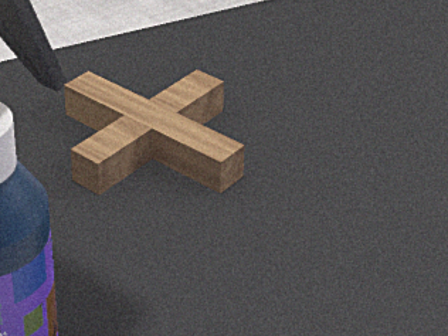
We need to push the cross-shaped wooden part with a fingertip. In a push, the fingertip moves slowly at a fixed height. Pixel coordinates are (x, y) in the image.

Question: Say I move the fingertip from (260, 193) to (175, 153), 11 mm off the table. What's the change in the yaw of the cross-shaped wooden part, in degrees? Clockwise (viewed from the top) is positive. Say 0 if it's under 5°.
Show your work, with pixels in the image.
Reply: In the image, it goes mostly left.
The center of mass is at (150, 129). Projected to the push's height, it's at (150, 124).
The push's line passes below the center of mass.
Pushing left, below the center of mass, turns it clockwise.
Answer: 8
